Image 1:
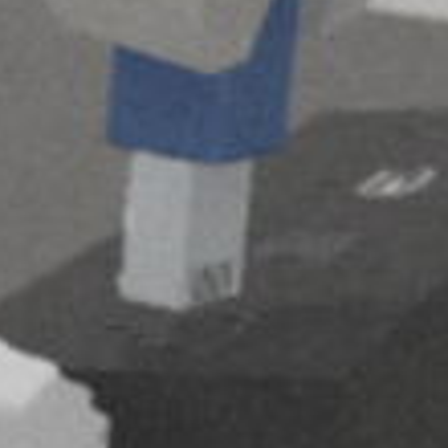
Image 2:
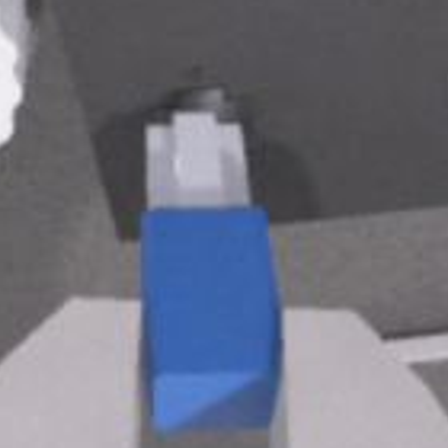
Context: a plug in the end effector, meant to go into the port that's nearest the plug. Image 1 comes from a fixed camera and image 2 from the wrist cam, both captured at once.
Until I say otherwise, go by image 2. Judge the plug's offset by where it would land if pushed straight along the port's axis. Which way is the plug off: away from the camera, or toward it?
toward

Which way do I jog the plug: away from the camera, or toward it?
away

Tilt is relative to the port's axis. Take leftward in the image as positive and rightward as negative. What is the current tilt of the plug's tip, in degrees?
3°

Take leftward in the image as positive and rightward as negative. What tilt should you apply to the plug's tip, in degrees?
-3°

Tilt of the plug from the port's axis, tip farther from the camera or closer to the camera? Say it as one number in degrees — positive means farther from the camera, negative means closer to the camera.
-9

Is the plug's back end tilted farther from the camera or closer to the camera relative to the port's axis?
farther

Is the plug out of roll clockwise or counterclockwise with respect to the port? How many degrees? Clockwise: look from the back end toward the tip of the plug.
11° clockwise
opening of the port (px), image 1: (198, 329)
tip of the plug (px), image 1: (180, 295)
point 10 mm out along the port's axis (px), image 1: (191, 231)
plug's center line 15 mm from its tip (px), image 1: (194, 147)
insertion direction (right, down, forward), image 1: [0.10, 0.98, 0.20]
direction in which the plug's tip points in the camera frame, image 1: [-0.06, 0.97, 0.24]
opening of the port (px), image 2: (205, 126)
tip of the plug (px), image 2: (192, 141)
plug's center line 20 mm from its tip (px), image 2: (203, 275)
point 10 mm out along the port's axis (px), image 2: (207, 178)
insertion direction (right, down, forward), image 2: [0.04, -0.56, 0.83]
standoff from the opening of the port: 4 mm
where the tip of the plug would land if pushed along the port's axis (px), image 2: (192, 122)
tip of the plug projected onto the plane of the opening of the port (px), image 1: (183, 333)
